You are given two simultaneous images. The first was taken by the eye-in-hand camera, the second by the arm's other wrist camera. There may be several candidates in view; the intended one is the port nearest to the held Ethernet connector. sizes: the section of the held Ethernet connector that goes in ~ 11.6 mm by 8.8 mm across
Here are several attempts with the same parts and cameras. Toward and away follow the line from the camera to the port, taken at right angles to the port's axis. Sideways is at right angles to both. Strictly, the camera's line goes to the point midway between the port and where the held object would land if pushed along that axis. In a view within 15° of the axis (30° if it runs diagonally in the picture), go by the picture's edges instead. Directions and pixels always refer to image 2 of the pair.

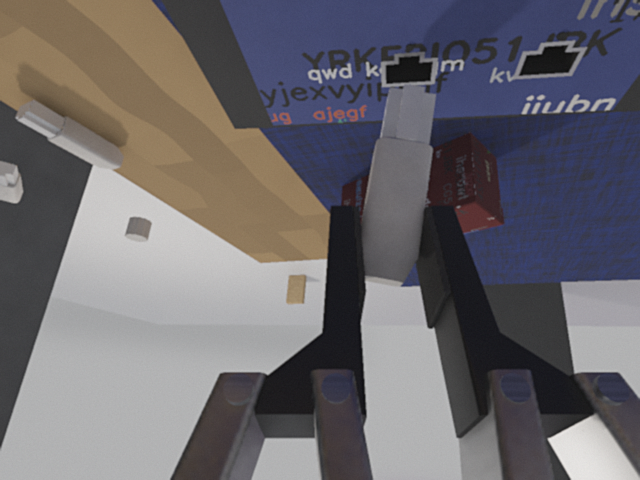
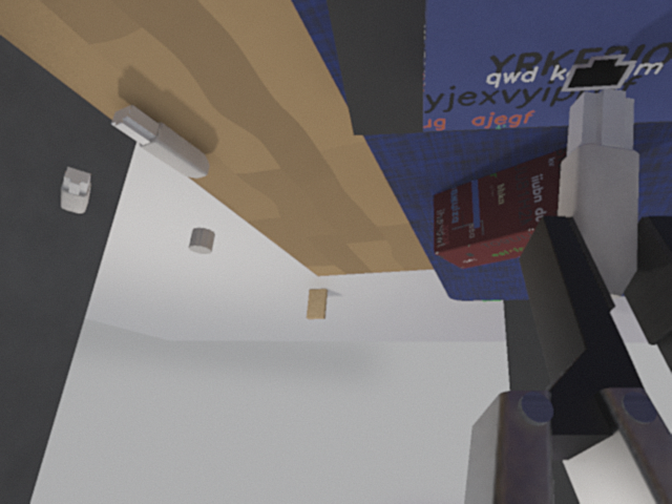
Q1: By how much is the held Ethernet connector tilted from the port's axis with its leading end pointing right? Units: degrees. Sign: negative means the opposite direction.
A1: 9.8
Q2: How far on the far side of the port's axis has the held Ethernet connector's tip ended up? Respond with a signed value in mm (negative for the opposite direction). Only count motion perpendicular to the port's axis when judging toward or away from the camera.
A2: 2
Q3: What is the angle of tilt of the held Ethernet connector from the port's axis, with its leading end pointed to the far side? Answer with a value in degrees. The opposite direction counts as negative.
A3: -2.0
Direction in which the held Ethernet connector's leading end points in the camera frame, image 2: [0.19, -0.95, 0.24]

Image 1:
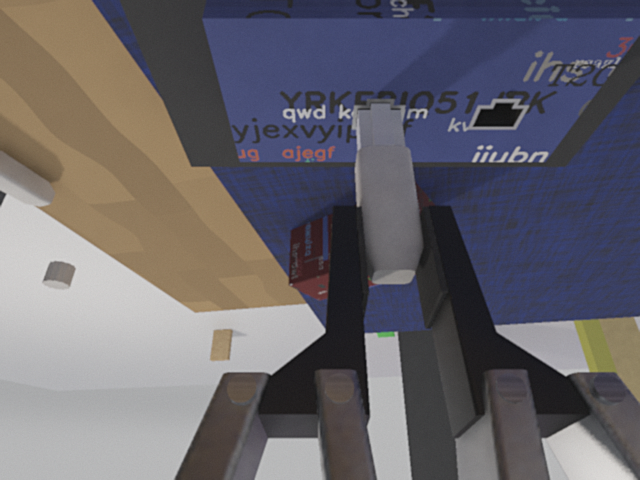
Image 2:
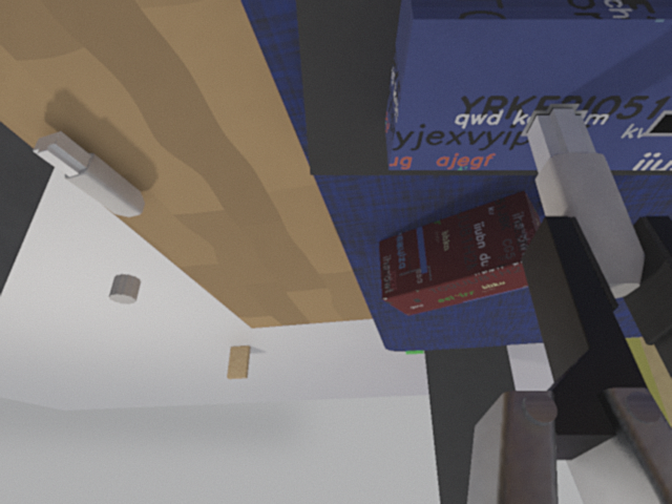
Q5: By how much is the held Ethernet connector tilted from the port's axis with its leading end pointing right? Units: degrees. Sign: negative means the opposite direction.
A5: 0.1
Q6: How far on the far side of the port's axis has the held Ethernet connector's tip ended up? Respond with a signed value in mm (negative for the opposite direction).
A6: 0
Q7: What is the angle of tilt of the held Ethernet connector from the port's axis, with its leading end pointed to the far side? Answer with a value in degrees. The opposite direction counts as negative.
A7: 0.0
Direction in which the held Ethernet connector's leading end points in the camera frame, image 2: [0.00, -0.87, 0.49]

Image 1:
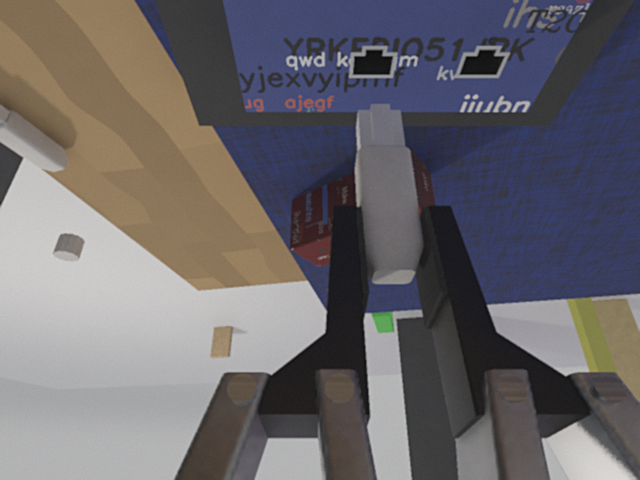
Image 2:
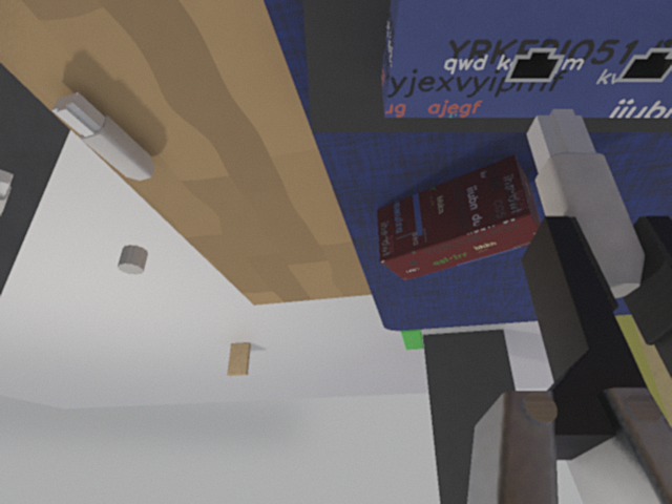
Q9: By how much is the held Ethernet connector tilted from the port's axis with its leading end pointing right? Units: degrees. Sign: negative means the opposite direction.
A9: 0.0
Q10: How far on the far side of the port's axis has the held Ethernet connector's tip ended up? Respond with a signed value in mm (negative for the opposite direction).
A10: 0
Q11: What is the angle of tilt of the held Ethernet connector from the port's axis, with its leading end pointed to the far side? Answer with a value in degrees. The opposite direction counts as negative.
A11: 0.0
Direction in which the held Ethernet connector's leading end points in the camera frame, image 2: [0.00, -0.87, 0.49]

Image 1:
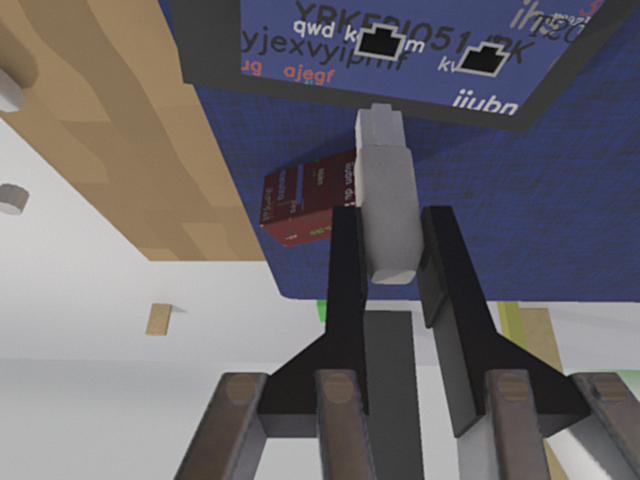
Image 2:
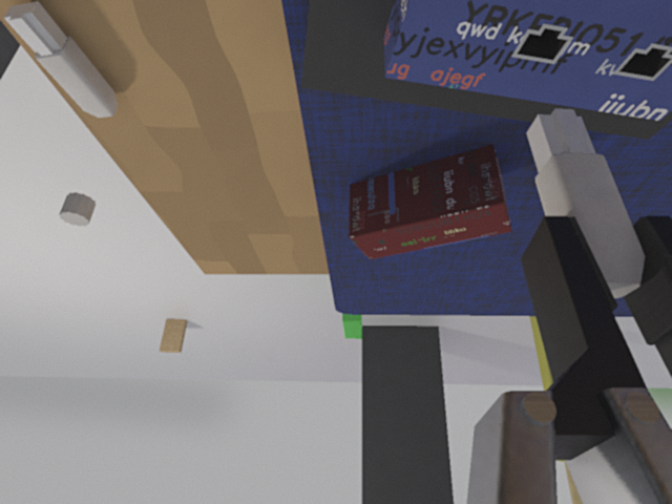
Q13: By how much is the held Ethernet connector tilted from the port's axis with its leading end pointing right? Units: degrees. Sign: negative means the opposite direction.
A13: -2.3
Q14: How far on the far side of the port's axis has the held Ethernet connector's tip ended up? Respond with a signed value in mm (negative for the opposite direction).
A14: 2
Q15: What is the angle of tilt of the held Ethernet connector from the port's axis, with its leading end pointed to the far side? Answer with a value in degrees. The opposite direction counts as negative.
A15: 0.3
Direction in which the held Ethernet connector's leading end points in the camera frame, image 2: [0.00, -0.87, 0.49]

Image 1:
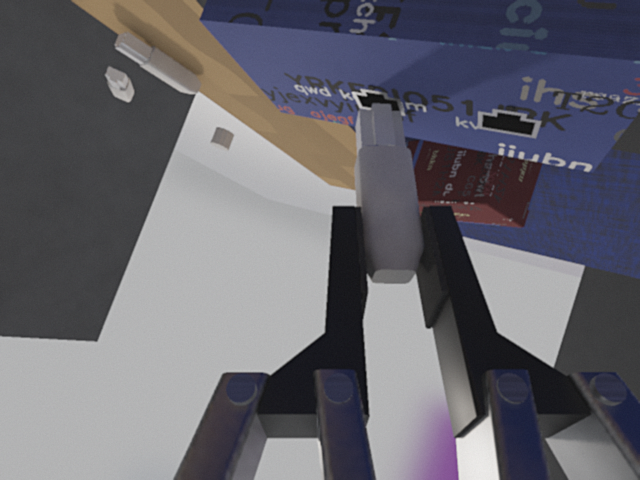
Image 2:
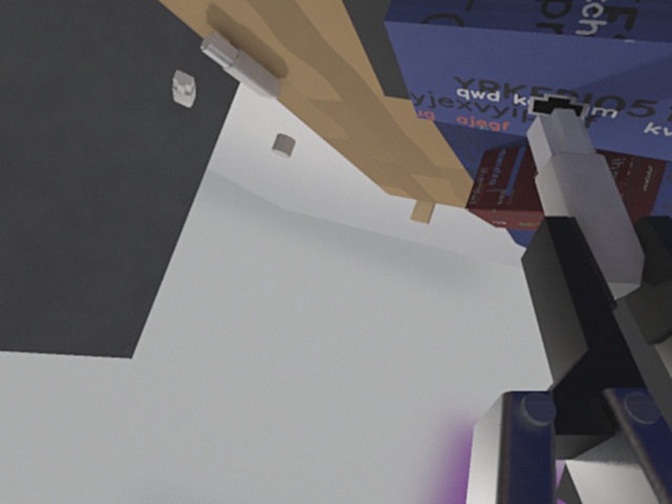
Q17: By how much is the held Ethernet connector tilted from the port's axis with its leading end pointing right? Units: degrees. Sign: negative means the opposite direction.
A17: -25.7
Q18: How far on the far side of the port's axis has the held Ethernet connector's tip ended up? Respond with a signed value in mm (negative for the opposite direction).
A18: 2
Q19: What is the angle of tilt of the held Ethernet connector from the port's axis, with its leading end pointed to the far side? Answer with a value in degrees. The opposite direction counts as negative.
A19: 18.8
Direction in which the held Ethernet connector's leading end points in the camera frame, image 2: [0.00, -0.87, 0.49]

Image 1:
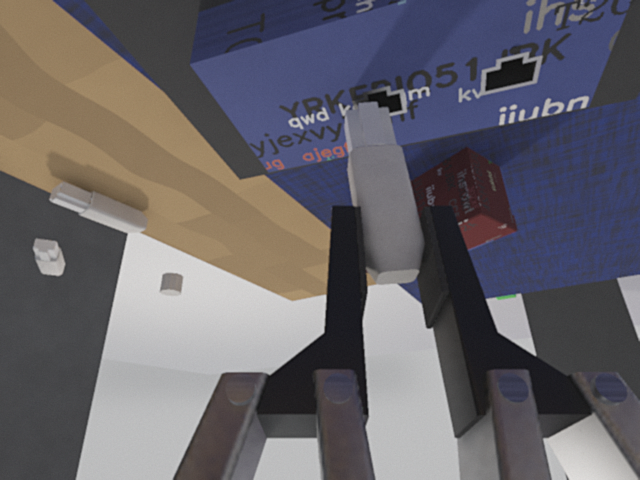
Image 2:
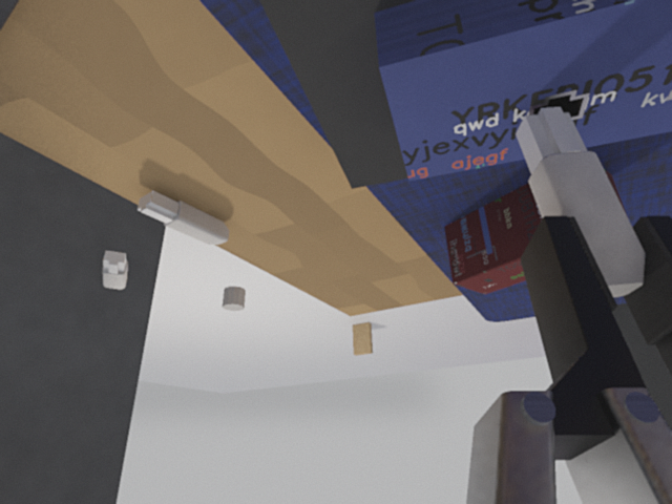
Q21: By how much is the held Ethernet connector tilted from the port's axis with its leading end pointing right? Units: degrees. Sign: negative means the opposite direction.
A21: -4.7
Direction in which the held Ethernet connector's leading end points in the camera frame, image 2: [-0.09, -0.88, 0.47]
